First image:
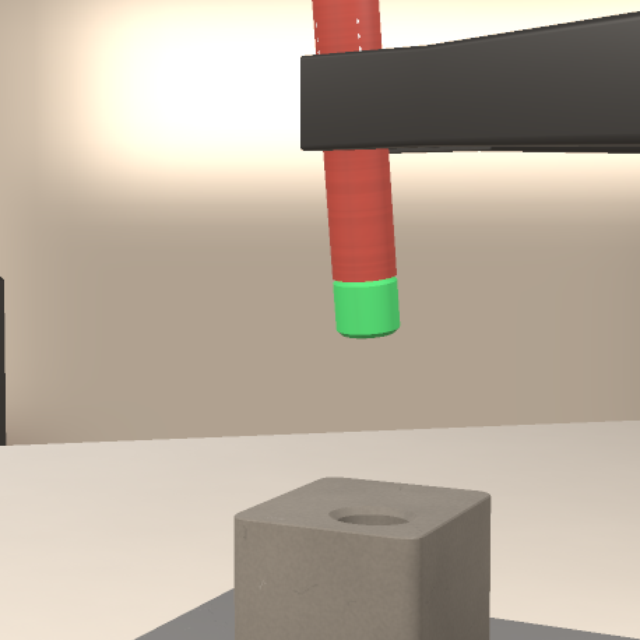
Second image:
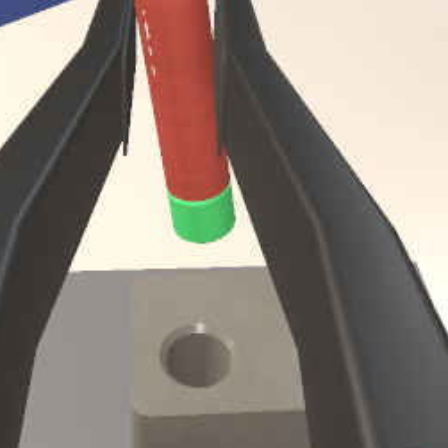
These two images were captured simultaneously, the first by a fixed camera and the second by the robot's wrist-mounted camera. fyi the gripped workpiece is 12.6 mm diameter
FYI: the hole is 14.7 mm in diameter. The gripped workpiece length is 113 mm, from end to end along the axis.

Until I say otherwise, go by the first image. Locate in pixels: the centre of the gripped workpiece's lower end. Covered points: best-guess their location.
[368, 332]
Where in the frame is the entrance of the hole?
[372, 515]
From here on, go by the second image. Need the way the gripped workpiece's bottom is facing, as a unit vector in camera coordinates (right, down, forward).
[0.12, 0.87, 0.48]
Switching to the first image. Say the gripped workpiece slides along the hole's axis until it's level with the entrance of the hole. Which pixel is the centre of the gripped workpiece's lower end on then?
[367, 514]
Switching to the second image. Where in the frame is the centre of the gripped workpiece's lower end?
[204, 225]
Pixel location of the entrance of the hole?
[198, 354]
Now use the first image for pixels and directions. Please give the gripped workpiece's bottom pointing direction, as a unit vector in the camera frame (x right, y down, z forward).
[0.09, 0.98, 0.18]
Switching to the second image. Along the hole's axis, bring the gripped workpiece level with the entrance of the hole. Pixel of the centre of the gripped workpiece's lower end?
[198, 350]
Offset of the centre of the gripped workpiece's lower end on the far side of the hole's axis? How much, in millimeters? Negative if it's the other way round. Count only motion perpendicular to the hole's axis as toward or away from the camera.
+1.1
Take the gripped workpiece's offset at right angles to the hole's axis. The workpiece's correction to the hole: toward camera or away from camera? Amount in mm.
Toward camera, 1.1 mm.
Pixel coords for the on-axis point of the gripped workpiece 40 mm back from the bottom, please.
[178, 52]
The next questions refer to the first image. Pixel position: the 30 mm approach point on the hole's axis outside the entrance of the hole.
[373, 365]
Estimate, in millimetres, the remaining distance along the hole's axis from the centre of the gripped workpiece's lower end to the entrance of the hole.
36.4 mm
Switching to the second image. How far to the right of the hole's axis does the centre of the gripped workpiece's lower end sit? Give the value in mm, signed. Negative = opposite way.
-0.1
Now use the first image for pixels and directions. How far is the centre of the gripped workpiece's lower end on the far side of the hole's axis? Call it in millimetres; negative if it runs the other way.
+0.4
